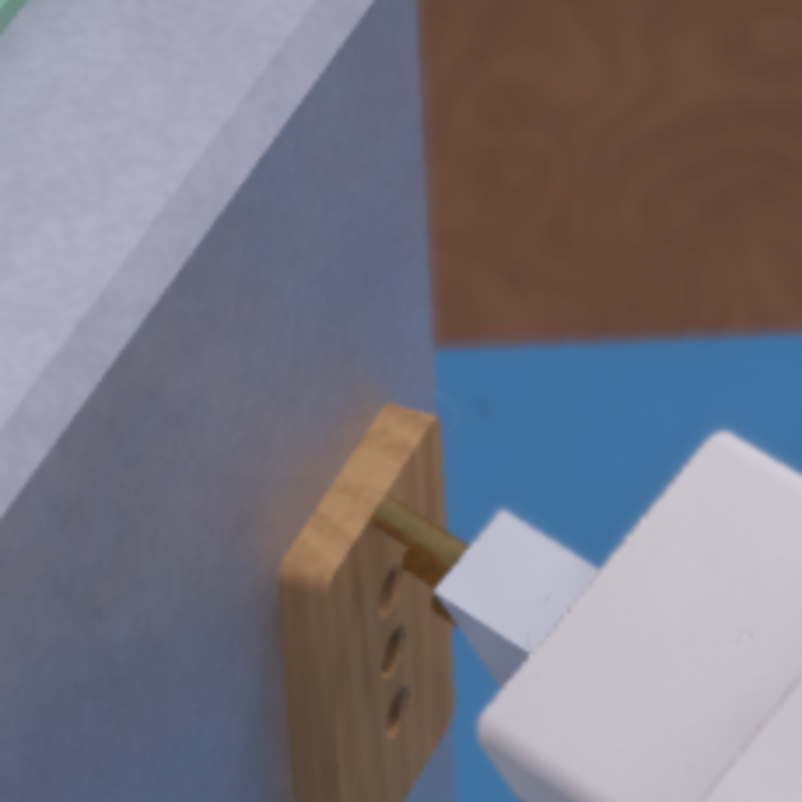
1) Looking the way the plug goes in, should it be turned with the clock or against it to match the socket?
With it
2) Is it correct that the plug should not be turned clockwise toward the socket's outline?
No
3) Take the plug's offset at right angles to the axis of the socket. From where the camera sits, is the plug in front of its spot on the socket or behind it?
in front
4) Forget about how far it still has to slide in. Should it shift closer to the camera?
No
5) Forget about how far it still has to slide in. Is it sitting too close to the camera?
Yes
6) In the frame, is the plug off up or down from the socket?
up
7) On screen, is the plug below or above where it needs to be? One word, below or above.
above
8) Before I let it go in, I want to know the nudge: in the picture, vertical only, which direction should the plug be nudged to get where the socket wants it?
Down
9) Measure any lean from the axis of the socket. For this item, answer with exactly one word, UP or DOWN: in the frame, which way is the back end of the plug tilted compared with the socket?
DOWN
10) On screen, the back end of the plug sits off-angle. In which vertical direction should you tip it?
Up
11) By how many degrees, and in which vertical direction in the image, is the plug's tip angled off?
13° up
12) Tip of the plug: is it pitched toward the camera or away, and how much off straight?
Away, 17°
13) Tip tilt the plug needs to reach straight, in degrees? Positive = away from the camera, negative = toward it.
-17°
